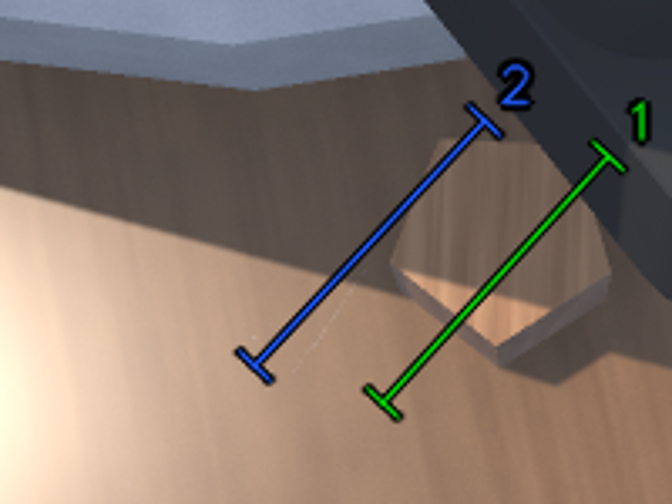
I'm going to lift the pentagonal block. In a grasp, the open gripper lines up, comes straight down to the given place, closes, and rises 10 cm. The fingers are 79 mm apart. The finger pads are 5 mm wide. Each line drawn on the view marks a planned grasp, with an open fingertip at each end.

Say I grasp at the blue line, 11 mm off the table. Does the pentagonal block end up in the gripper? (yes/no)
no
